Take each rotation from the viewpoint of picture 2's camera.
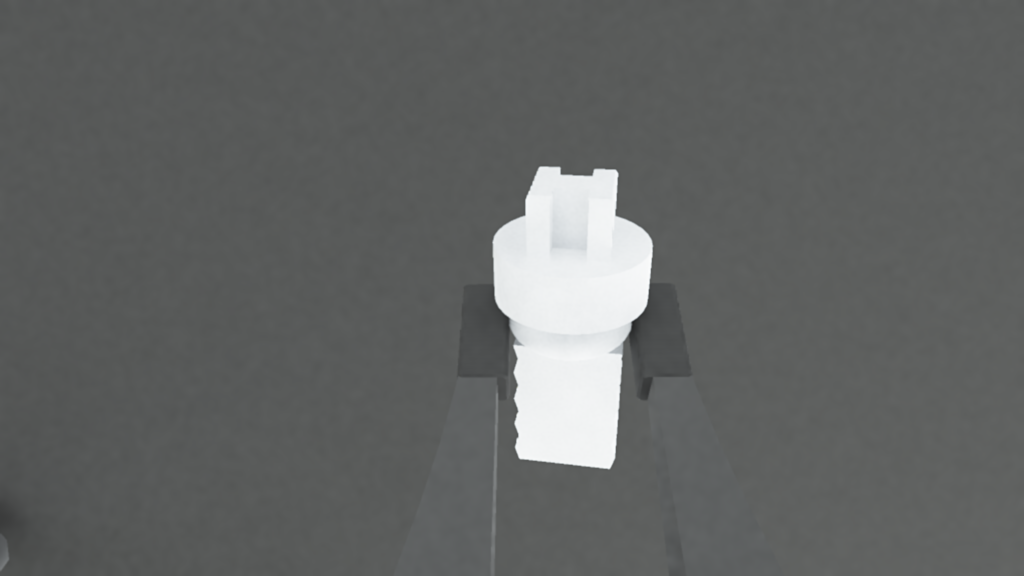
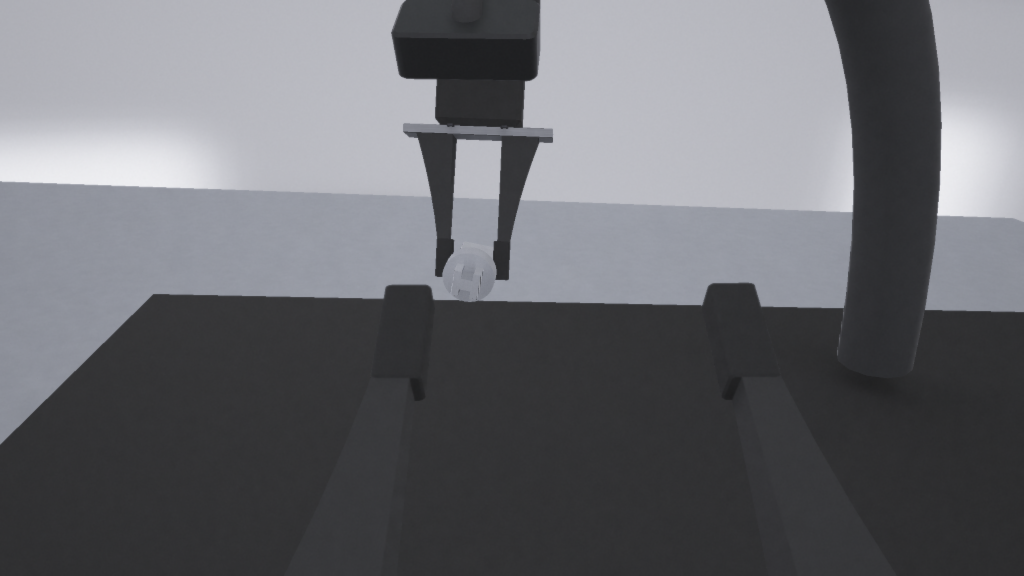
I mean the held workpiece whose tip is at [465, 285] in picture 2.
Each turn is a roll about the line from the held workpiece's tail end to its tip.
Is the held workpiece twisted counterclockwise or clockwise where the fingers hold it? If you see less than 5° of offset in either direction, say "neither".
Clockwise
